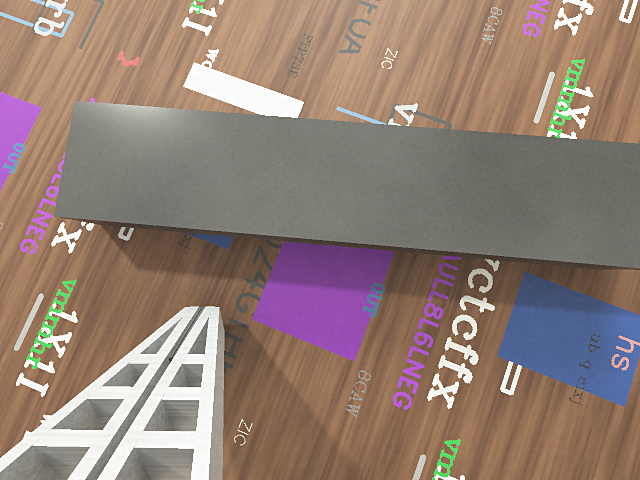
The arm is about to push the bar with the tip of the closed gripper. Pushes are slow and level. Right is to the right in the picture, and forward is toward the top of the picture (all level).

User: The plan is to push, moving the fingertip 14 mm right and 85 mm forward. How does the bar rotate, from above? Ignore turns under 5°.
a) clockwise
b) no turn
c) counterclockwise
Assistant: a
